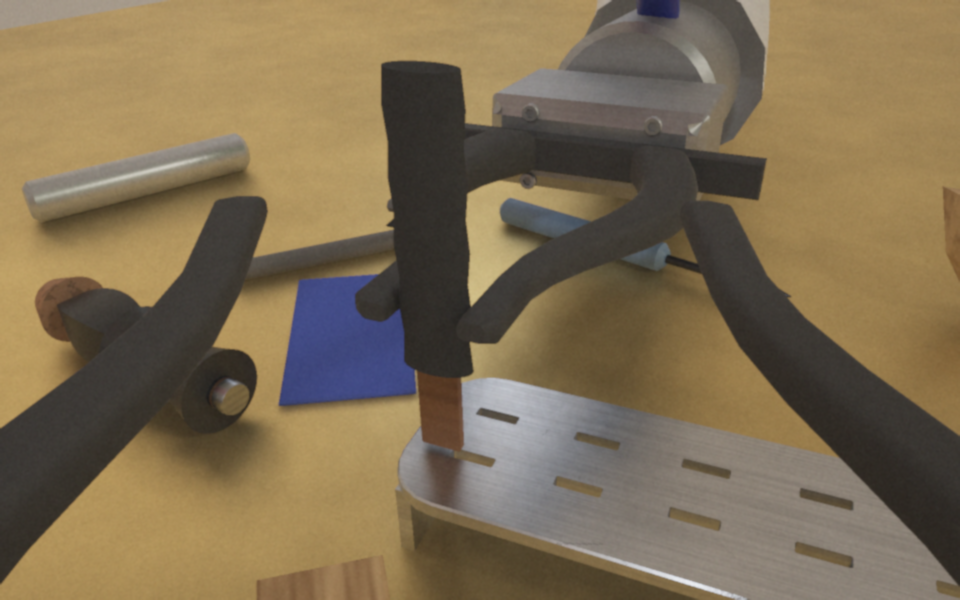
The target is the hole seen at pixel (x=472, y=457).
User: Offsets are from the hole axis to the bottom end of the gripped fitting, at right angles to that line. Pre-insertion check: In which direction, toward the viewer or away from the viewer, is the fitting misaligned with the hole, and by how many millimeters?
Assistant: Away from the viewer, 3.0 mm
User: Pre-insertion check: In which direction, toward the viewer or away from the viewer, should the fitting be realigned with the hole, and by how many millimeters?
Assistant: Toward the viewer, 3.0 mm
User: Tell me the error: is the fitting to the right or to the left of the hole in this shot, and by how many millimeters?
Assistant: To the left, 5.5 millimeters
